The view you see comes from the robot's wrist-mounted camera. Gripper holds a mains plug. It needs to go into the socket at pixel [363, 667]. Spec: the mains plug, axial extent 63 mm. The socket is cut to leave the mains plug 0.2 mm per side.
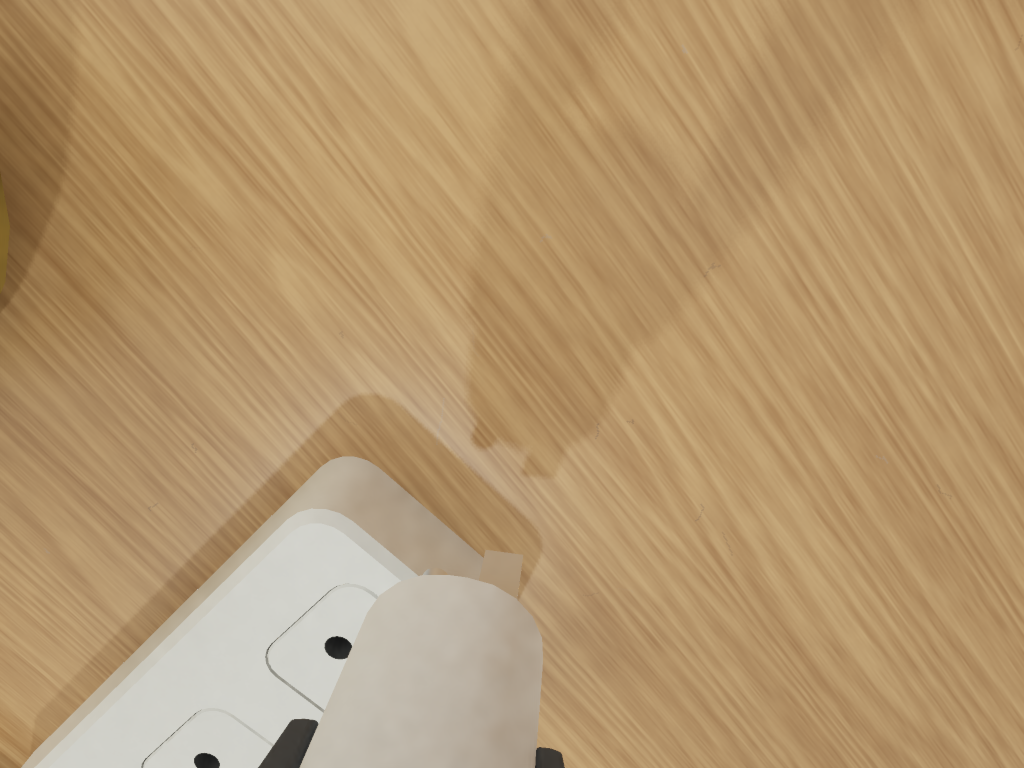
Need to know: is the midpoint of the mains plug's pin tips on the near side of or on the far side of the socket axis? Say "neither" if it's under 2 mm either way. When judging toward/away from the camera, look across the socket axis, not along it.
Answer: Near side

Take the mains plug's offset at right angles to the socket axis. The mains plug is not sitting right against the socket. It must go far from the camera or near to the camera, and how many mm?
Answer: Far from the camera, by 25 mm.

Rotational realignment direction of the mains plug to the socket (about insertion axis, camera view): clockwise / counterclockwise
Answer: clockwise

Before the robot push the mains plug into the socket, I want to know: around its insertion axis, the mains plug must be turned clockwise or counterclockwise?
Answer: Clockwise

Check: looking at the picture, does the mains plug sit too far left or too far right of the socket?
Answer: Too far right

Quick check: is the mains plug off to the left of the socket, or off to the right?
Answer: It's off to the right.
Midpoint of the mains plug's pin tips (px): (470, 582)
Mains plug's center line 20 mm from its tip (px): (451, 663)
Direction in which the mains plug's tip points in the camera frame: [0.09, -0.34, 0.94]
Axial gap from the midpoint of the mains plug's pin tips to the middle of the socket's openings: 2 mm
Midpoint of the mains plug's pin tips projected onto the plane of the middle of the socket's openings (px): (471, 577)
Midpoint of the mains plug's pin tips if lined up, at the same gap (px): (360, 673)
